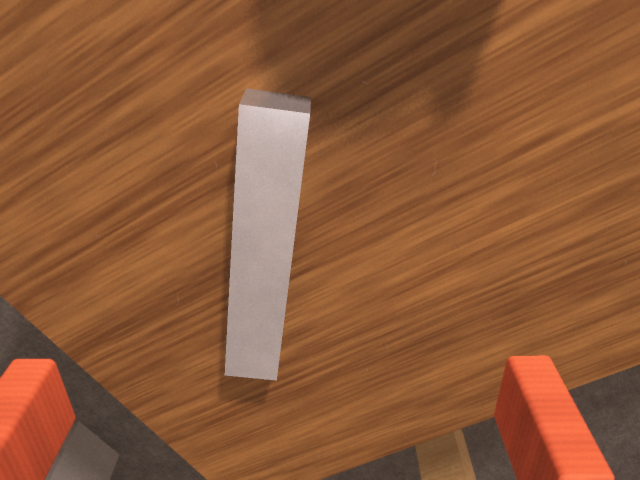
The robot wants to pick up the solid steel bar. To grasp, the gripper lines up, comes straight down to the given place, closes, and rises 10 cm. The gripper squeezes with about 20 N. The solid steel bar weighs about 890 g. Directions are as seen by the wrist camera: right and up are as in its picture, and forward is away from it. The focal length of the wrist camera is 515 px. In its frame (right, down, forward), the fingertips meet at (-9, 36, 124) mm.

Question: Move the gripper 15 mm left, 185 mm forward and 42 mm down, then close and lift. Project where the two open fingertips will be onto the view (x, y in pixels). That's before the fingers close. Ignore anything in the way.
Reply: (193, 370) and (366, 369)

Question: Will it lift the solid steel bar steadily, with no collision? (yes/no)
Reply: no

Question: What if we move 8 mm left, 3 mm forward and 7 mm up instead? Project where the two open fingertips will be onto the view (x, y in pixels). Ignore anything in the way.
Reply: (37, 358) and (461, 355)

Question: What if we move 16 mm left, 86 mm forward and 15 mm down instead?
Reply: (132, 364) and (387, 363)

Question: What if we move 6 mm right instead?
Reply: (91, 389) and (524, 387)

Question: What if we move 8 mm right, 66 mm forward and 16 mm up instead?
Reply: (176, 294) and (459, 292)

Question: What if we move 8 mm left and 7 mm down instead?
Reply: (35, 419) and (467, 416)

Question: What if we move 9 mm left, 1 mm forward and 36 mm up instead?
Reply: (29, 238) and (459, 234)
